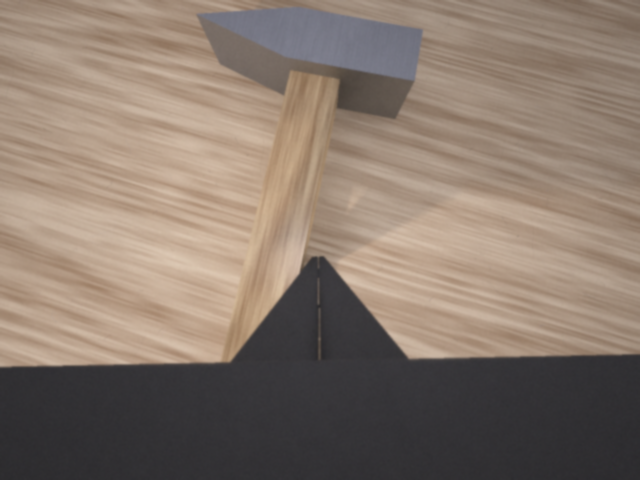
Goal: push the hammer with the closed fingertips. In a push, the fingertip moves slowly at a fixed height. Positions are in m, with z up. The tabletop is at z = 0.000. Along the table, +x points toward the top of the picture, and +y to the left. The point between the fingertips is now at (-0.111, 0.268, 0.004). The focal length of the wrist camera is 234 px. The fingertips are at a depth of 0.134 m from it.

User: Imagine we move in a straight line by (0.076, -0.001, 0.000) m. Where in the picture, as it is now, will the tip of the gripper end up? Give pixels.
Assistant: (319, 138)

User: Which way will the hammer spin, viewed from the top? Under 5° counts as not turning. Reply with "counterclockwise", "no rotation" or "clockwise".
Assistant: clockwise
